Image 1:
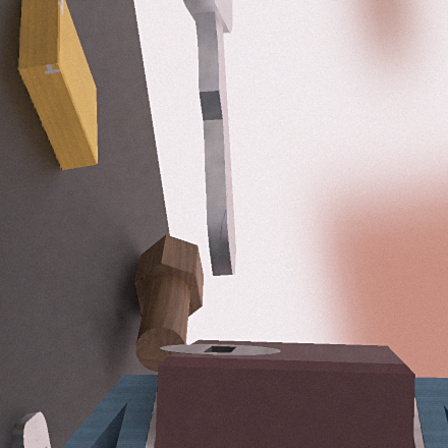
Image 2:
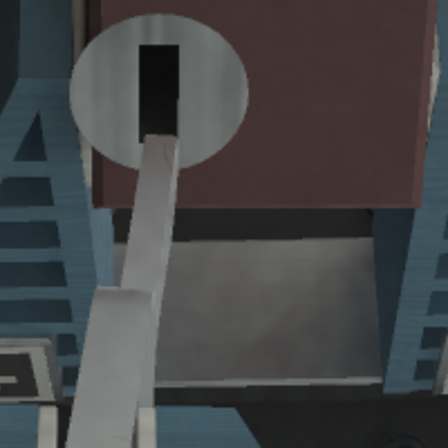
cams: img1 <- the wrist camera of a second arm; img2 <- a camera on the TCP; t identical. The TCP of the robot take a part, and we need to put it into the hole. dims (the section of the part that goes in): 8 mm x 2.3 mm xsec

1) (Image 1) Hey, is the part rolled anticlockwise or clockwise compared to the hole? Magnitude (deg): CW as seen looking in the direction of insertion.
clockwise, 1°
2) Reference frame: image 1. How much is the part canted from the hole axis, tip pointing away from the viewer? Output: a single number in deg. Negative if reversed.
1
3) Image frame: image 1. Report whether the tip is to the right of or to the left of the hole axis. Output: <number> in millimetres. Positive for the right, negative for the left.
0.1
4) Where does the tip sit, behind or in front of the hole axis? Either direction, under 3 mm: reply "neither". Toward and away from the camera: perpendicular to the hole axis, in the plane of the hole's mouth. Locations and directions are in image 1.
neither
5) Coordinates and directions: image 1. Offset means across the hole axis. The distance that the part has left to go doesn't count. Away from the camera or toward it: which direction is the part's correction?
Away from the camera.
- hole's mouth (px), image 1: (220, 349)
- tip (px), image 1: (223, 275)
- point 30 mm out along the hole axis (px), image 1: (228, 92)
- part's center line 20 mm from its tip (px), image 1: (213, 102)
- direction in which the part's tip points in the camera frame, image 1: [0.06, 1.00, -0.01]
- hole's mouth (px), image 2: (158, 94)
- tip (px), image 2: (162, 160)
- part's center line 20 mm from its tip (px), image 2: (139, 319)
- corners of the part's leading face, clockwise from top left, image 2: (147, 145), (178, 147), (177, 174), (147, 172)
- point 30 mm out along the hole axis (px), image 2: (164, 315)
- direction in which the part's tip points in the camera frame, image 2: [0.08, -0.52, 0.85]
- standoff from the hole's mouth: 8.6 mm
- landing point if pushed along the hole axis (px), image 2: (161, 104)
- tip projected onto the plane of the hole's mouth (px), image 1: (221, 350)
